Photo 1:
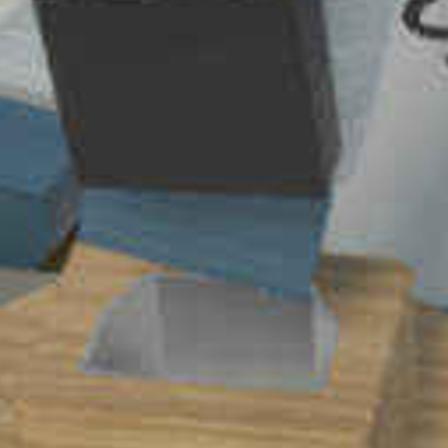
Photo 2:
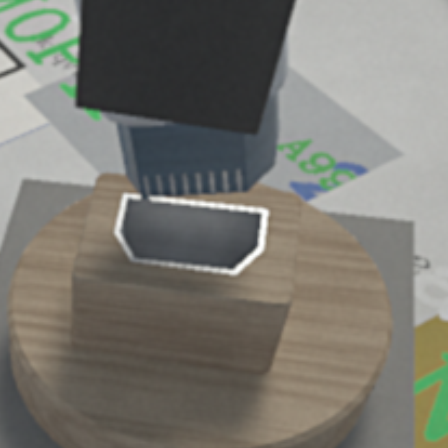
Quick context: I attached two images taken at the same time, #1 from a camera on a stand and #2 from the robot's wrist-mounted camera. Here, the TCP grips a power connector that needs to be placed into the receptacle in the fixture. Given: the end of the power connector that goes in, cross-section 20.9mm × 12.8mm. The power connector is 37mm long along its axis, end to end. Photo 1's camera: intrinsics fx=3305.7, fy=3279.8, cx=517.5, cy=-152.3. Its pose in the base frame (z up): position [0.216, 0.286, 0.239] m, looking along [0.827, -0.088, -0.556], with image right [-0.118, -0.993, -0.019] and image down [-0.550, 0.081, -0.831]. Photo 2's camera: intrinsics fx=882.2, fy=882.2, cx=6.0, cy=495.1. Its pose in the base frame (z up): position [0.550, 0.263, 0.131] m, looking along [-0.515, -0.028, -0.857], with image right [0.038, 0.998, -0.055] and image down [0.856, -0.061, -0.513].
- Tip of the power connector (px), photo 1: [207, 227]
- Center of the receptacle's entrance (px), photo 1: [216, 330]
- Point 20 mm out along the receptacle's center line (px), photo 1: [201, 162]
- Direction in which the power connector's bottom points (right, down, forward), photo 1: [-0.20, 0.79, 0.57]
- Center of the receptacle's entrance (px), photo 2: [189, 234]
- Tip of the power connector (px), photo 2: [199, 166]
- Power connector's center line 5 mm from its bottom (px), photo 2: [196, 136]
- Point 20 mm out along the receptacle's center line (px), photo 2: [207, 120]
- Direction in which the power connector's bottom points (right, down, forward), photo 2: [0.27, 0.54, 0.80]
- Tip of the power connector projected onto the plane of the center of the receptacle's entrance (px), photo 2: [189, 233]
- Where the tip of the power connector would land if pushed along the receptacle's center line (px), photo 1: [216, 330]
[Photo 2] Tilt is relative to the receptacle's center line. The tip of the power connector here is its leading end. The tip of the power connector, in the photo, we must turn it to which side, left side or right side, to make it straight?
left
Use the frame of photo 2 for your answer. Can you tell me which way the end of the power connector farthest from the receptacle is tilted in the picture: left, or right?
Left
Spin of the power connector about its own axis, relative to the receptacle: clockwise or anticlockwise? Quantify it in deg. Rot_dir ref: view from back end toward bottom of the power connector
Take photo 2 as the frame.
1° clockwise
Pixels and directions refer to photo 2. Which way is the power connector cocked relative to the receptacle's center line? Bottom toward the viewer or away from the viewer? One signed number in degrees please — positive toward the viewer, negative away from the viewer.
0
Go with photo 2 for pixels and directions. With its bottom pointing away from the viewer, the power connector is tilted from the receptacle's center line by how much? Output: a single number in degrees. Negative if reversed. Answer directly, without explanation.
0
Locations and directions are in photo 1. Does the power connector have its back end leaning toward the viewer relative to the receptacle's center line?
Yes
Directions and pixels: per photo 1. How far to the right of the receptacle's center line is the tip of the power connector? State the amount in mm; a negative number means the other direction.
0.0
